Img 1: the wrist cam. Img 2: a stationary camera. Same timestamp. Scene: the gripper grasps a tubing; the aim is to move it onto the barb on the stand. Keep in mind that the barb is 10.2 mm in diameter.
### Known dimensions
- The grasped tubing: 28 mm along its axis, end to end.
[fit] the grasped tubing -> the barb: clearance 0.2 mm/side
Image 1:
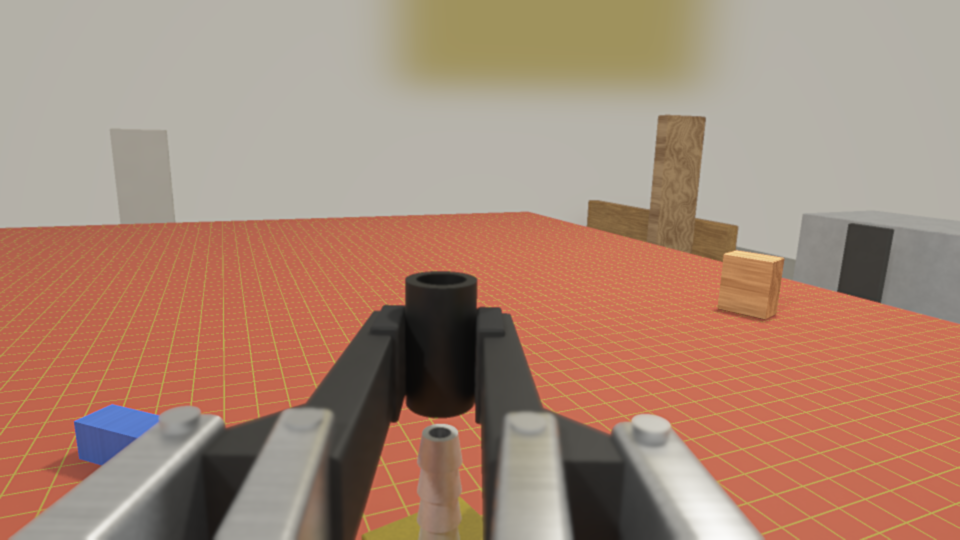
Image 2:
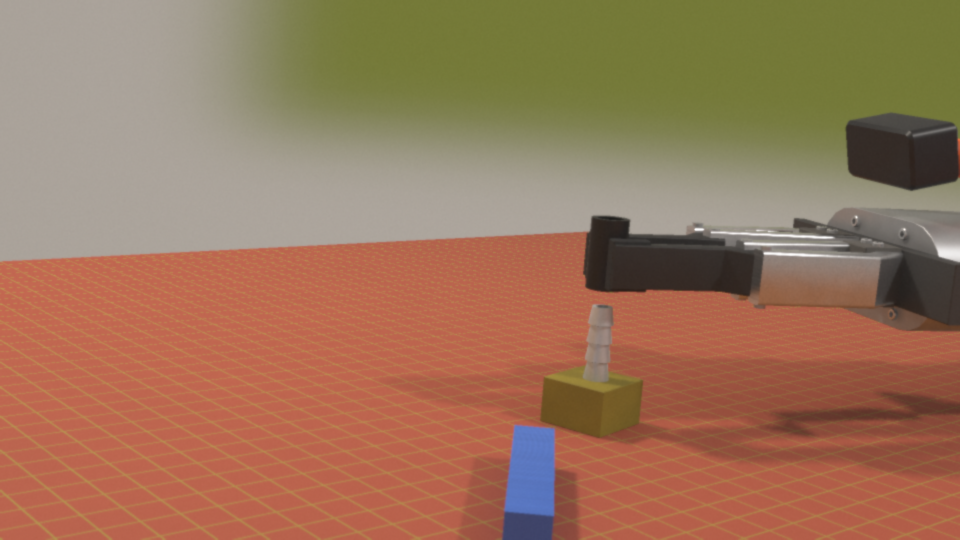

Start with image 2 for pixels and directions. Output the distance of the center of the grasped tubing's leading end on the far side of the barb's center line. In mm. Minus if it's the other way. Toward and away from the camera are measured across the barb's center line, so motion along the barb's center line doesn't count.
0
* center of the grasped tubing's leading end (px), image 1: (440, 402)
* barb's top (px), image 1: (440, 432)
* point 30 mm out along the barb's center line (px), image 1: (441, 302)
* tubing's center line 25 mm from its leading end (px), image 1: (441, 292)
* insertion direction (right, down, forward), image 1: [-0.02, 0.97, 0.22]
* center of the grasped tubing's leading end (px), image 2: (604, 288)
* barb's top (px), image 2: (602, 306)
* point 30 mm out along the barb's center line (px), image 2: (609, 230)
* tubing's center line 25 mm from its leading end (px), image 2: (610, 225)
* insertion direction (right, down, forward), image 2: [-0.08, 0.98, 0.17]
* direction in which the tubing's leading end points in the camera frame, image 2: [-0.08, 0.98, 0.17]
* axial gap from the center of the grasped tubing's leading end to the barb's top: 7 mm
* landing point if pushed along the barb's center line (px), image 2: (602, 306)
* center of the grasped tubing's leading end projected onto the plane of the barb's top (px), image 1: (440, 432)
